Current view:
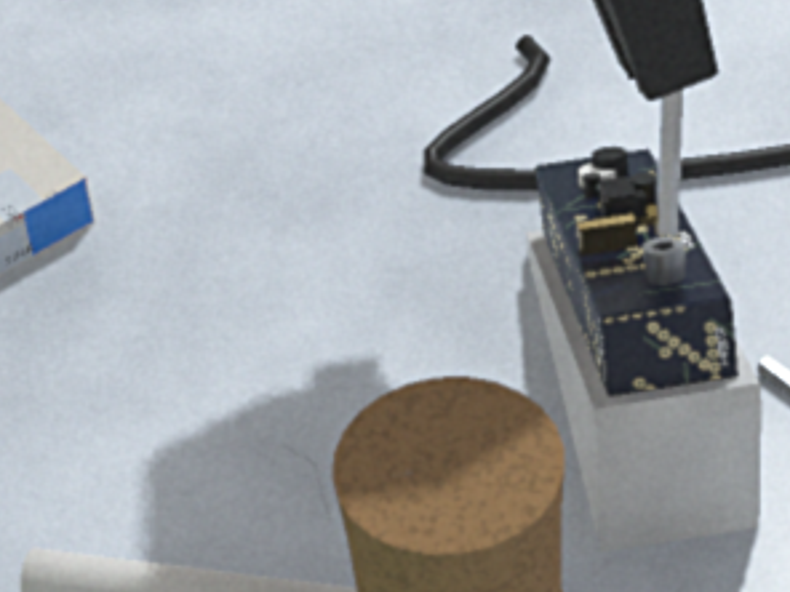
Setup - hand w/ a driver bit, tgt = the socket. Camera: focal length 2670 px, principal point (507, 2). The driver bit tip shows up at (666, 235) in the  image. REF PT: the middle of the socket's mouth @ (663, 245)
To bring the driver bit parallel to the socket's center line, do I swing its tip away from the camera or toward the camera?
Away
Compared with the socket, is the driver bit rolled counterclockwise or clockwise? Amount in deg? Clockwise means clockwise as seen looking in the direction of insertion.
Hard to tell from this view: probably between 17° clockwise and 37° counterclockwise. I'd look again from closer, or from another side.
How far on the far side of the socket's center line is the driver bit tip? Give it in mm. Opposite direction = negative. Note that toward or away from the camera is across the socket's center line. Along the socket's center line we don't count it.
-0.3
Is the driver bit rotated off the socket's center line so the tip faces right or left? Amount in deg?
8° left
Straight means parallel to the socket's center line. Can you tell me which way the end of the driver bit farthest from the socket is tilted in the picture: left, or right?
Right
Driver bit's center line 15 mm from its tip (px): (670, 149)
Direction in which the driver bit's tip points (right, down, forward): [-0.04, 1.00, 0.05]
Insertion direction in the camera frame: [0.11, 0.95, 0.30]
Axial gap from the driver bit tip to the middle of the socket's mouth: 2.1 mm
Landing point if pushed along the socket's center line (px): (667, 246)
